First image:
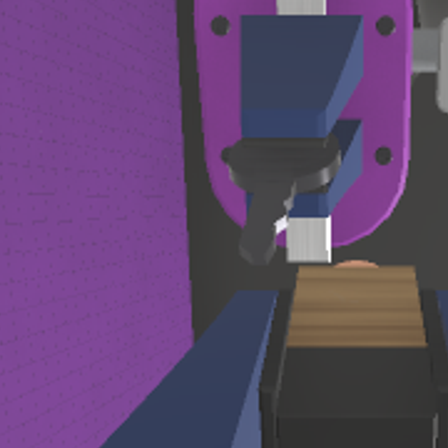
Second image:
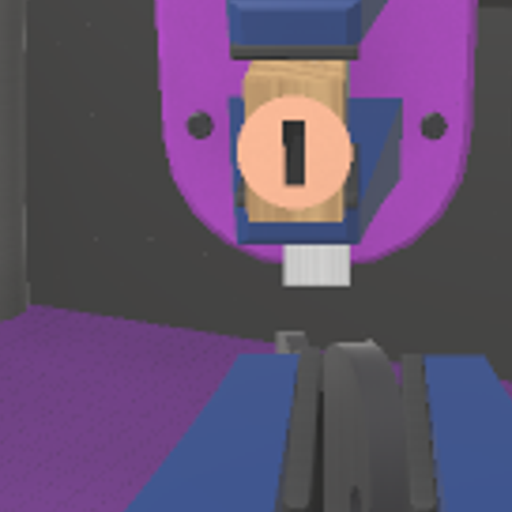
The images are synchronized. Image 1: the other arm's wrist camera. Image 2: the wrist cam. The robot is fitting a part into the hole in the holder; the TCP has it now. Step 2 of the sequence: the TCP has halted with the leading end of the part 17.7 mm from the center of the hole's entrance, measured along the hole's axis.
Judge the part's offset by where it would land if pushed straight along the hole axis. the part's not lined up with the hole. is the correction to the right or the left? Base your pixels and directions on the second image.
to the left
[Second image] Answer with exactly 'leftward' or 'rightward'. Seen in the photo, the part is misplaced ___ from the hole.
rightward
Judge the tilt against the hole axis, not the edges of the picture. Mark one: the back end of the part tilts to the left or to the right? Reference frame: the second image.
right
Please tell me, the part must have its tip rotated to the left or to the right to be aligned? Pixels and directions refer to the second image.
To the right.
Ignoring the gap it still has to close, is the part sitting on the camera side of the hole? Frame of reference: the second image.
No
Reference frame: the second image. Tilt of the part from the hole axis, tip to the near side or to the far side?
Far side
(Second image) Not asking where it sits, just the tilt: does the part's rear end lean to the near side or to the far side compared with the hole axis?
Near side
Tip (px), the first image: (259, 259)
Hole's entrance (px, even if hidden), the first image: (356, 303)
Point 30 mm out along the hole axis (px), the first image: (356, 233)
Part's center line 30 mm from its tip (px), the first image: (281, 170)
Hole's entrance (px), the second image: (294, 153)
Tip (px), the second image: (286, 340)
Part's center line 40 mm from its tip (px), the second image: (371, 499)
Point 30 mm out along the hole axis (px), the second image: (278, 234)
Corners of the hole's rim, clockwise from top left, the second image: (282, 120), (304, 120), (305, 185), (284, 185)
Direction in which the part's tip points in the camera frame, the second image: [-0.21, -0.37, 0.90]
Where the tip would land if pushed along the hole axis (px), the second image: (294, 284)
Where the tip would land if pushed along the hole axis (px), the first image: (246, 304)
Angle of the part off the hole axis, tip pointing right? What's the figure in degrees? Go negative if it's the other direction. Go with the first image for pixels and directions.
-1
